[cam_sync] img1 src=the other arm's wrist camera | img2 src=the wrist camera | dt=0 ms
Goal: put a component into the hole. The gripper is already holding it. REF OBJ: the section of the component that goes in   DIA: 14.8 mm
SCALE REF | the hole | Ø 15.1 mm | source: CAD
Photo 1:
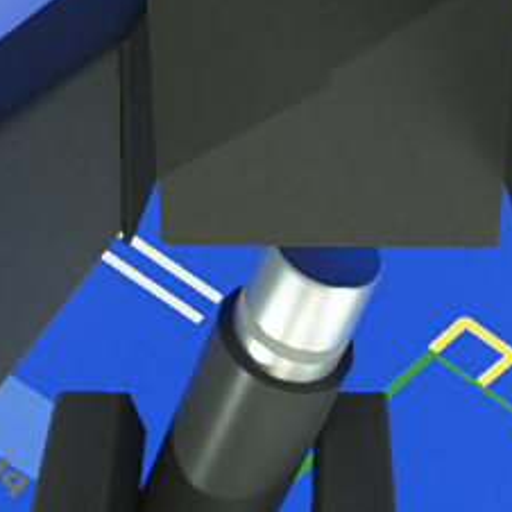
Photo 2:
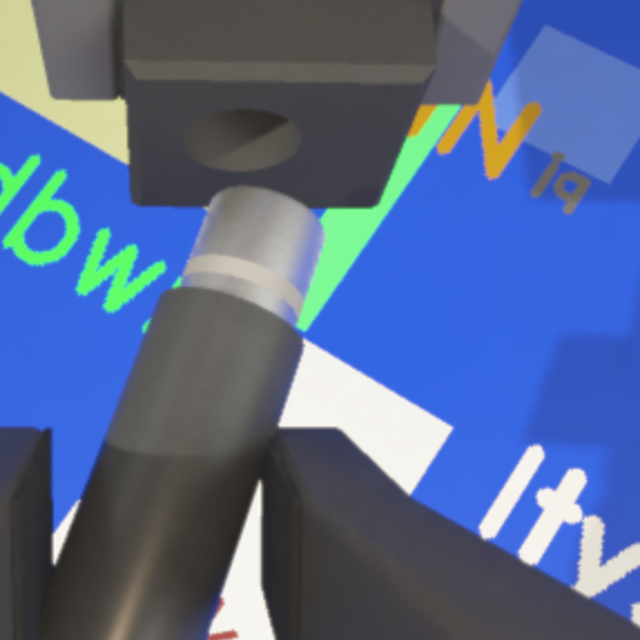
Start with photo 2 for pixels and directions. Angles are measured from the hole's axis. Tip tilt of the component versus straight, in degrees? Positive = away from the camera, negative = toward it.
+2°
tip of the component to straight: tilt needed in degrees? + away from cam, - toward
-2°
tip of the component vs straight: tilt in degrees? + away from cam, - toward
+2°
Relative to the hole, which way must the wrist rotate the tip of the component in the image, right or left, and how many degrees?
Left, 20 degrees
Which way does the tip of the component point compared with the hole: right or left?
Right
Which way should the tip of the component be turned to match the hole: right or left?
Left
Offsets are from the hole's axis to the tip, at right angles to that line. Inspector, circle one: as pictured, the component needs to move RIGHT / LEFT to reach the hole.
Left
